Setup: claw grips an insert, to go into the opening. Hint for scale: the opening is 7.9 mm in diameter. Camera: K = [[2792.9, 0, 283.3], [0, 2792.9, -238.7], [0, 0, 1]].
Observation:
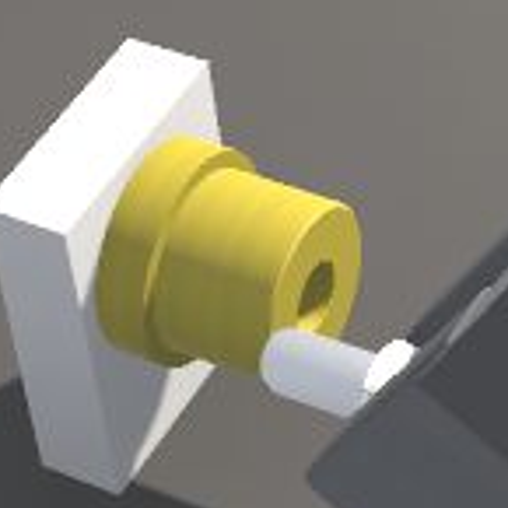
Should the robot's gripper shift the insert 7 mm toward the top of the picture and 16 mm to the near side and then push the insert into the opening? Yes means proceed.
No. That move goes the wrong way. Tilt the insert's back end 4° to the far side, pivoting on its tip. Move the insert 7 mm toward the top of the picture and 16 mm to the far side. Then slide it straight in.
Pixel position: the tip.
(274,356)
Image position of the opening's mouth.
(316,297)
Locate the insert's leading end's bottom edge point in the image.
(266,381)
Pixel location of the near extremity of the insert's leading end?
(262,352)
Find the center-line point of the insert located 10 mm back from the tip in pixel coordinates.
(358,385)
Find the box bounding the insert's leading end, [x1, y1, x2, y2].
[260, 330, 289, 381]
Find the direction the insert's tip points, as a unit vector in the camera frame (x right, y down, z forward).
[-0.84, -0.18, 0.52]
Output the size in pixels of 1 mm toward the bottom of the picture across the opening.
9.4
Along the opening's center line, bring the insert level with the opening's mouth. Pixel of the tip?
(237,342)
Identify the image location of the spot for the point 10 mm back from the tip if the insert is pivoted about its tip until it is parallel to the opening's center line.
(360,386)
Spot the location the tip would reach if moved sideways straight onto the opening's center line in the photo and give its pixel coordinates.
(352,309)
